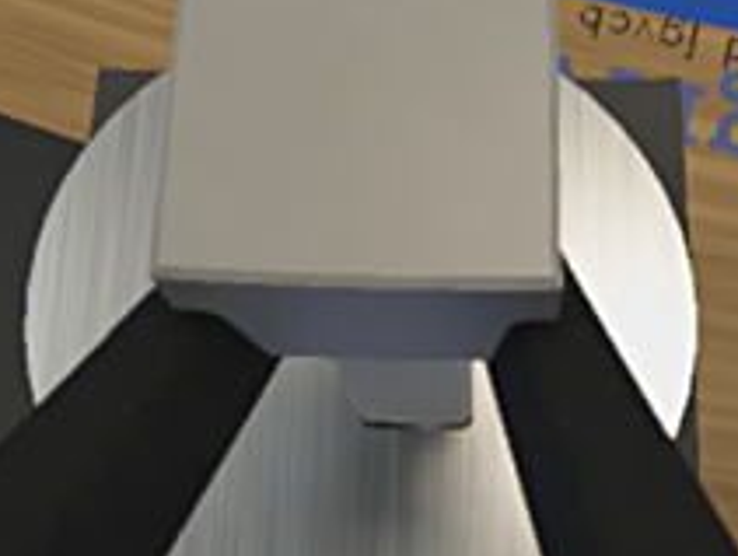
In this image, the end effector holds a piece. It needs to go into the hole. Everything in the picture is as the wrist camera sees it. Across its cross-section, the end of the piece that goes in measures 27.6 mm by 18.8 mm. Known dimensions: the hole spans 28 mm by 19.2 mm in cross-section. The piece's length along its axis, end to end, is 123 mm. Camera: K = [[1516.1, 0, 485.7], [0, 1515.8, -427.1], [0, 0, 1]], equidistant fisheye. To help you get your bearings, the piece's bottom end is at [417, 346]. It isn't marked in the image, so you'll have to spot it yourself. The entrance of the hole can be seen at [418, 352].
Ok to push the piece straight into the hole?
Yes. It's lined up and straight, so guide it straight in.

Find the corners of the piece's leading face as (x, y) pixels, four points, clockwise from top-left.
[371, 277], [466, 278], [465, 417], [366, 415]

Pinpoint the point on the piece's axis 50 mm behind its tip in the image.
[401, 277]

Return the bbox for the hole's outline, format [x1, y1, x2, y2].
[360, 275, 474, 429]

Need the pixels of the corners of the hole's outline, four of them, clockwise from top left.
[365, 275], [474, 277], [473, 429], [360, 427]

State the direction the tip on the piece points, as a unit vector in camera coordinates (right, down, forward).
[0.00, 0.65, 0.76]

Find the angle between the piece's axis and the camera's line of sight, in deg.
12°

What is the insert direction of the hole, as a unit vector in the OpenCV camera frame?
[0.00, 0.65, 0.76]

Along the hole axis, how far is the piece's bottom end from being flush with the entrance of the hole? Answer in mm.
Hard to tell when looking along the axis: about 0 to 23 mm. A look from the side would help.

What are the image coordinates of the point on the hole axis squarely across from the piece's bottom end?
[417, 347]

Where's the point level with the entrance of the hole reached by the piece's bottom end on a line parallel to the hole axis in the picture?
[418, 352]

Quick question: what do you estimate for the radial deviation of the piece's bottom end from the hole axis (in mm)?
0.0 mm
